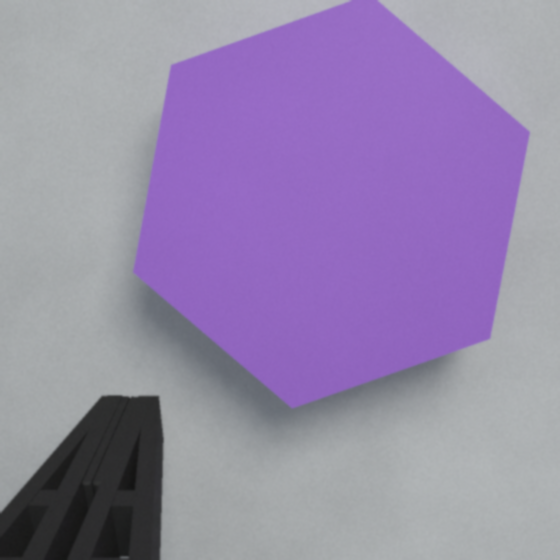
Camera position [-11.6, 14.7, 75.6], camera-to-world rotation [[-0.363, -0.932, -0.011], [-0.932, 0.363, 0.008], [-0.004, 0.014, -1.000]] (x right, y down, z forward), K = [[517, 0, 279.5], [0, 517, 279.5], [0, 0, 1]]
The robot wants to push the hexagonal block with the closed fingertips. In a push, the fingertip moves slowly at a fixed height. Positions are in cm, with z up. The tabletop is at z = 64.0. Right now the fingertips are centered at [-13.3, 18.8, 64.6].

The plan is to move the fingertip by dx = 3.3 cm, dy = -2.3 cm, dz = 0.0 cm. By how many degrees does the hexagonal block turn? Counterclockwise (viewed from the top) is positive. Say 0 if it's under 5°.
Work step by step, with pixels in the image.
The push goes from [133, 417] to [174, 233].
In the image, it goes mostly up.
The center of mass is at [327, 206].
The push's line passes left of the center of mass.
Pushing up, left of the center of mass, turns it clockwise.
Answer: -19

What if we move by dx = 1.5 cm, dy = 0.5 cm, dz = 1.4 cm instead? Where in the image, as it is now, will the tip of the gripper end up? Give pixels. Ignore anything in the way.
[57, 371]
